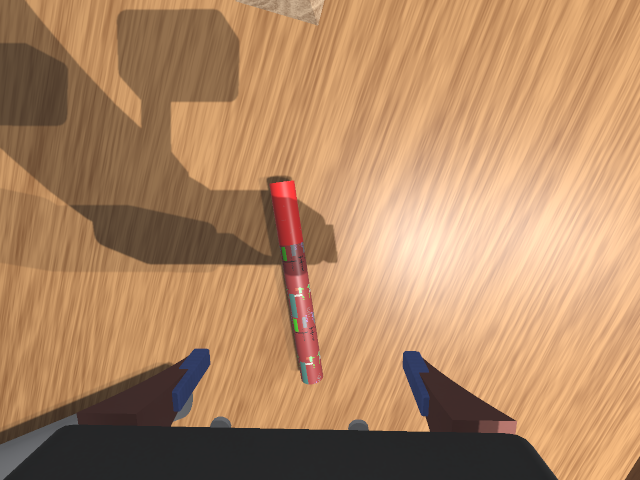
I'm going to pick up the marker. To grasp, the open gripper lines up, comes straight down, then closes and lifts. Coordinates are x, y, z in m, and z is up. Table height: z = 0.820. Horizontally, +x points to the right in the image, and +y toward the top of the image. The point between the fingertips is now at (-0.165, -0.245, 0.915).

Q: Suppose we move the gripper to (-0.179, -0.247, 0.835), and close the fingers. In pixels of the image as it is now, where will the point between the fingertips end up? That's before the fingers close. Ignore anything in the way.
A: (293, 292)

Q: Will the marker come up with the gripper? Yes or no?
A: No

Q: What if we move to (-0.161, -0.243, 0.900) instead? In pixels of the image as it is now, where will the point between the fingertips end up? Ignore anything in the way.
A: (316, 334)

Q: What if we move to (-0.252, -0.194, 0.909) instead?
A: (91, 230)

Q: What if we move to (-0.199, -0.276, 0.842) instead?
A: (262, 338)

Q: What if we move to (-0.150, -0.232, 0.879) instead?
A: (338, 296)

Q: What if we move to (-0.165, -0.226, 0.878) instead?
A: (310, 283)

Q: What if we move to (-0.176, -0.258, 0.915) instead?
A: (280, 385)

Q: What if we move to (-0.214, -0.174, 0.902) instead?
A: (187, 182)
